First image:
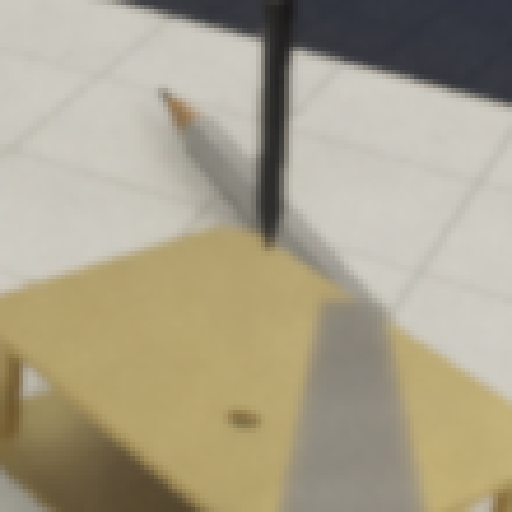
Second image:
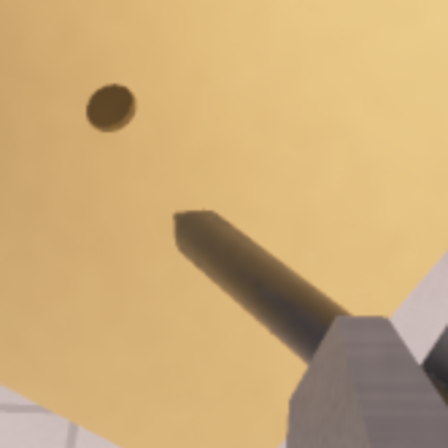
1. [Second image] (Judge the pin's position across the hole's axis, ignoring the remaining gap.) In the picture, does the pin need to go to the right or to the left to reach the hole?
It needs to go to the right.
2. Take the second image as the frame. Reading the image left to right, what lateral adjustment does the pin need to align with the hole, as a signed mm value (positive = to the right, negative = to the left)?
+2 mm
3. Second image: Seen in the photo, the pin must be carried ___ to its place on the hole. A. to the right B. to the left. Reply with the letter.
A
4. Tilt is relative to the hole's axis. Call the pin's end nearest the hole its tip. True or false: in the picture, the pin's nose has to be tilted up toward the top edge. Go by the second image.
True
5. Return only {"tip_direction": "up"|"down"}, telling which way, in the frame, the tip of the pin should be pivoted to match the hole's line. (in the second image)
{"tip_direction": "up"}
